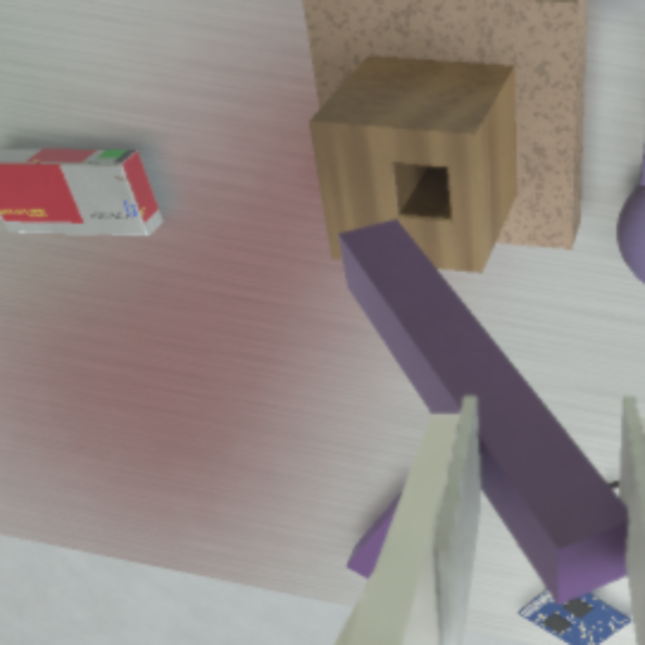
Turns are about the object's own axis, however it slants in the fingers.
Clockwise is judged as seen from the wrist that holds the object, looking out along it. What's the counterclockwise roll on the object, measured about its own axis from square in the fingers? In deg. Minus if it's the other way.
0
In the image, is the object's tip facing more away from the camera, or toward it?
Away
